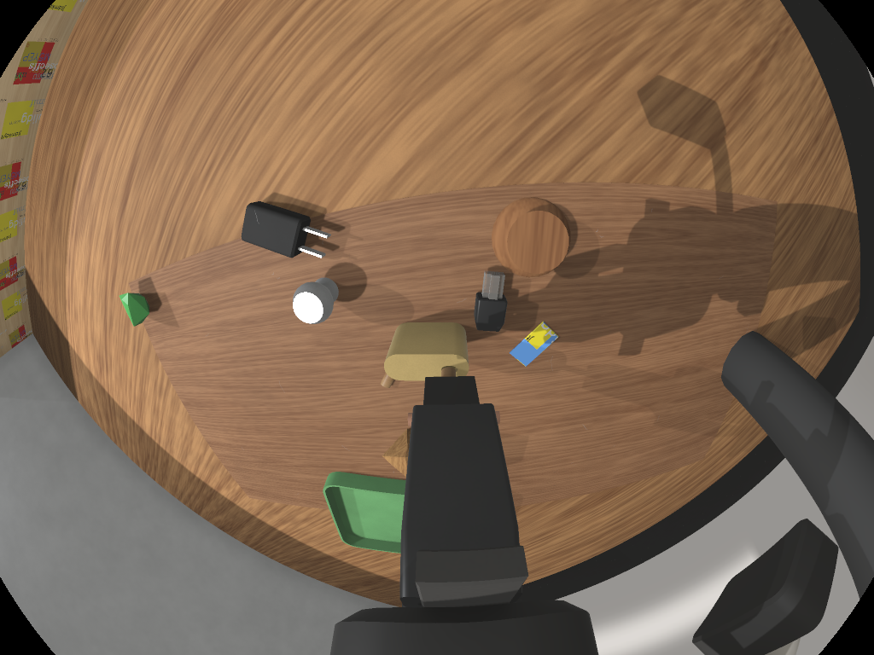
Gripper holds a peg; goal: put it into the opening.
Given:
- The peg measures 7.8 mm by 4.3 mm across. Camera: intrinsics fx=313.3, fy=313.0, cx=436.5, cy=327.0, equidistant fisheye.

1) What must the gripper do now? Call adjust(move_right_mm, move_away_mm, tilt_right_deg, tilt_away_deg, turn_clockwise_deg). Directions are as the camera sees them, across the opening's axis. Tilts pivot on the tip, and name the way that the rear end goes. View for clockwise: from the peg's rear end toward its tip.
adjust(0.4, 0.0, 0, 0, 0)

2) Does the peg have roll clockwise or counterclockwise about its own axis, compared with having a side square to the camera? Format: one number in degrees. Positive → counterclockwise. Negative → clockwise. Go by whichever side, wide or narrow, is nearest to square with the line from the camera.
1
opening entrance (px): x=449, y=369
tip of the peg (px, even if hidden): x=448, y=369
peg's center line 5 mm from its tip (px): x=448, y=375
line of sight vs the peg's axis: 34 deg
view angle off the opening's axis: 34 deg
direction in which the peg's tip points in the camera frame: [0.04, -0.44, 0.90]

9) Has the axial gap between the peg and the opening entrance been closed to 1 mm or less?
yes
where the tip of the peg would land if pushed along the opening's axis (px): x=448, y=369
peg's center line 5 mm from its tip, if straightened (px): x=448, y=375
